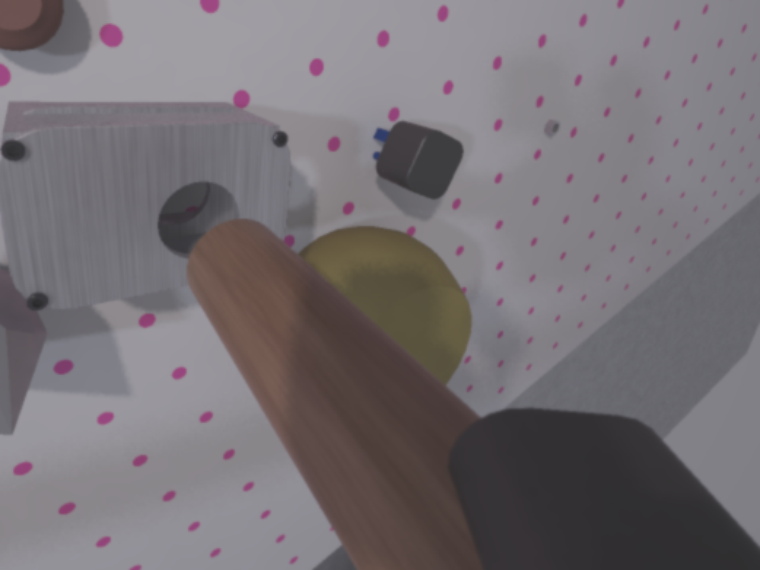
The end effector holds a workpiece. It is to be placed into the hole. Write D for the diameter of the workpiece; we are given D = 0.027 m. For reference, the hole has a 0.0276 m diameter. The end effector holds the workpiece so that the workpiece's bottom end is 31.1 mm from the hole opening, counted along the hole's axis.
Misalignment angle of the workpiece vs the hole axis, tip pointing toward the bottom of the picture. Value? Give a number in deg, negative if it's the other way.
0
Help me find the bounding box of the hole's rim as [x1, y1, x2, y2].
[157, 181, 238, 258]
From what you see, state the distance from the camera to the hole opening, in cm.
14.9 cm
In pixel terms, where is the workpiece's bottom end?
[235, 264]
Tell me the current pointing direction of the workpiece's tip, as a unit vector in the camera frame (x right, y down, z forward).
[-0.48, -0.36, 0.80]
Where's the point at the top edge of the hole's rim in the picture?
[196, 182]
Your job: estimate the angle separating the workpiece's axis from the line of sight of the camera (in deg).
36
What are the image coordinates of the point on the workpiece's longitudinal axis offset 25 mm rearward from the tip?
[276, 313]
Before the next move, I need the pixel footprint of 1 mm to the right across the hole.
3.0
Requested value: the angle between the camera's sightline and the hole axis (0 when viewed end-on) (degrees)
29
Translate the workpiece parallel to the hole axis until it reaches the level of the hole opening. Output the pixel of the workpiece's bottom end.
[199, 221]
